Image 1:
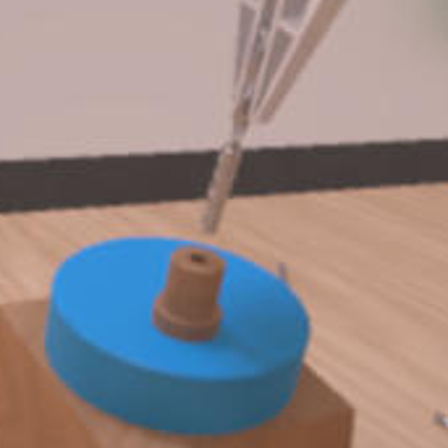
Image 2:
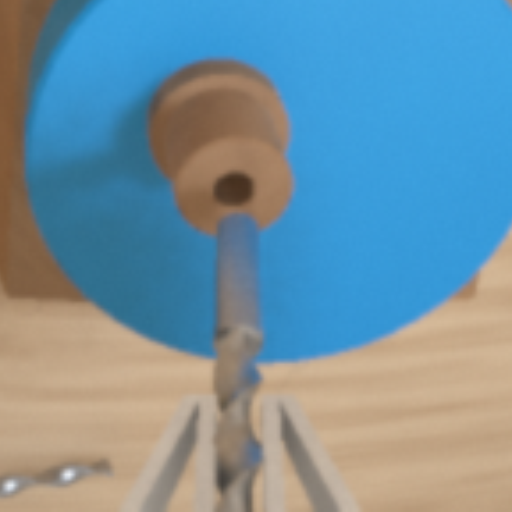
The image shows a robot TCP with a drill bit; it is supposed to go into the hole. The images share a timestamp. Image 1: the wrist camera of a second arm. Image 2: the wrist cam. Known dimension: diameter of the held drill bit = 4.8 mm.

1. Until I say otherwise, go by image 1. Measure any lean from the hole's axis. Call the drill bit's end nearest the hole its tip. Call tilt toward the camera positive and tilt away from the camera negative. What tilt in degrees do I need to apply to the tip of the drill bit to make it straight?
+6.4°

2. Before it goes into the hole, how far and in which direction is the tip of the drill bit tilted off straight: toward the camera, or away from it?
6.4° away from the camera

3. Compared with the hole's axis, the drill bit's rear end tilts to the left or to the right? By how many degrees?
3.8° right

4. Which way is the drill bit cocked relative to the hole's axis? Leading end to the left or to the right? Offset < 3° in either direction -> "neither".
left
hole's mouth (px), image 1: (198, 258)
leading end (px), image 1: (207, 230)
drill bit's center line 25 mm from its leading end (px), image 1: (233, 146)
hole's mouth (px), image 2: (234, 190)
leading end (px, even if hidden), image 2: (237, 228)
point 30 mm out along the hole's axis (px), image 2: (271, 327)
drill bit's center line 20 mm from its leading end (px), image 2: (238, 319)
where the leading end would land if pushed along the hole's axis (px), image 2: (228, 191)
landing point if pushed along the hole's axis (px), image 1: (201, 260)

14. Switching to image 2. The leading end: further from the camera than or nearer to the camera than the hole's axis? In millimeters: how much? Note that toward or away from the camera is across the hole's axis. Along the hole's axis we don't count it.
0.0 mm

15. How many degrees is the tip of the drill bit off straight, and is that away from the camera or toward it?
3.2°, away from the camera

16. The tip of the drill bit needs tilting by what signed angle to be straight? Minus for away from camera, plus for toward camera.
+3.2°
